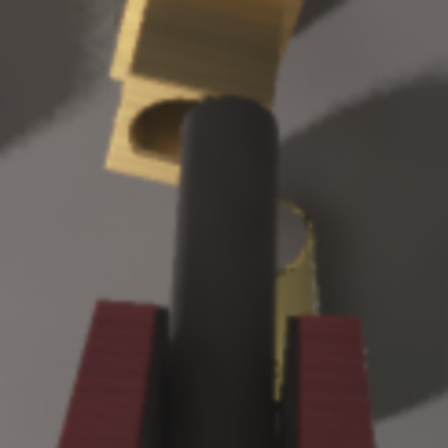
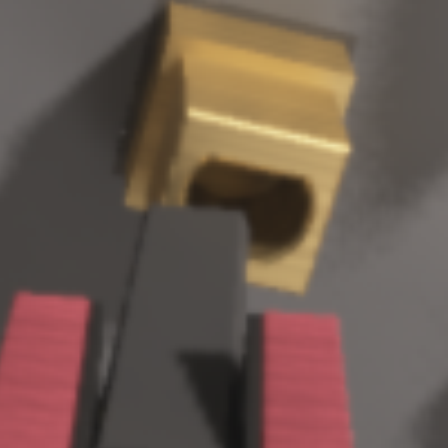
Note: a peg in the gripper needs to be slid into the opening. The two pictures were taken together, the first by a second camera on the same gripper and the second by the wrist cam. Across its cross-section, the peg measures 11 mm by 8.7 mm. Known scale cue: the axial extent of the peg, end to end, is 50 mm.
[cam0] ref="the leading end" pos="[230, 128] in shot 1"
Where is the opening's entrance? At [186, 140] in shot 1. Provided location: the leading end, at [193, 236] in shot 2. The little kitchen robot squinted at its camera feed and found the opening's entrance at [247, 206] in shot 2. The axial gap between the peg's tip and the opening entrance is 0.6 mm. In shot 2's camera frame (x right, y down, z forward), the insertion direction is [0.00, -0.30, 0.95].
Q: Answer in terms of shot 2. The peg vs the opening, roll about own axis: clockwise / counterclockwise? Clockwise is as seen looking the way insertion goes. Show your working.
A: Across its leading end, its midline runs from [139, 232] to [248, 240]
Matched to the opening, that would run from [140, 222] to [246, 250]
So it's rolled about 11° counterclockwise
Answer: Counterclockwise
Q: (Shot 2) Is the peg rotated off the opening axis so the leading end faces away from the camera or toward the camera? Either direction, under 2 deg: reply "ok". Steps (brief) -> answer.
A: Leading end at [193, 236]
30 mm back along its center line: [175, 369]
If it were straight, that would be at [201, 383]
The difference has a component of 15.9 px toward the camera
At about 10.4 px/mm, that's 15.9 / 10.4 = 1.5 mm
Its back end leans asin(1.5 / 30) = 3° that way, so its leading end points away from the camera
Answer: Away
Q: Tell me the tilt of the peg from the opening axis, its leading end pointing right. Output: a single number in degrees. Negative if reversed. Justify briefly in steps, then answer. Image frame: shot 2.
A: Leading end at [193, 236]
30 mm back along its center line: [175, 369]
If it were straight, that would be at [201, 383]
The difference has a component of 24.5 px left
At about 11.99 px/mm, that's 24.5 / 11.99 = 2.0 mm
Its back end leans asin(2.0 / 30) = 4° that way, so its leading end points right
Answer: 4
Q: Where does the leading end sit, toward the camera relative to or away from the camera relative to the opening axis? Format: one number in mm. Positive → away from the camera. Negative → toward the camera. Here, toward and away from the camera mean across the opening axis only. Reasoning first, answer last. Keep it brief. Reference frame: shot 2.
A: Shot 2: leading end at [193, 236], opening at [247, 206]
Shot 1: leading end at [230, 128], opening at [186, 140]
Let g be the gap along the axis, d the offset away from shot 2's camera, and s the offset to the right in shot 2
s ≈ -5.6 mm
In shot 2 it looks 2.3 mm out along the axis: 0.4 g + 0.92 d + 0.04 s = 2.3
In shot 1 it looks -2.2 mm out along the axis: 0.73 g - 0.67 d + 0.17 s = -2.2
Solving: g = 0.6 mm, d = 2.5 mm
Answer: 2.5
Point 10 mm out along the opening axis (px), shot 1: [175, 204]
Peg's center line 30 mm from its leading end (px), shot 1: [222, 349]
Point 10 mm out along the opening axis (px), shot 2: [252, 248]
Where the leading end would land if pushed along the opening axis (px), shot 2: [193, 234]
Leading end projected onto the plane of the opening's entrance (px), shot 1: [230, 125]
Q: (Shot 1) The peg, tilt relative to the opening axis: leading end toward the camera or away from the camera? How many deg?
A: Toward, 2 deg
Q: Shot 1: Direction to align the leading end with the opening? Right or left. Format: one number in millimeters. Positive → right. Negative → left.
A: -4.9
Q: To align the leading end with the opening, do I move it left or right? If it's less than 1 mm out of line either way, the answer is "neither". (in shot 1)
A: Left
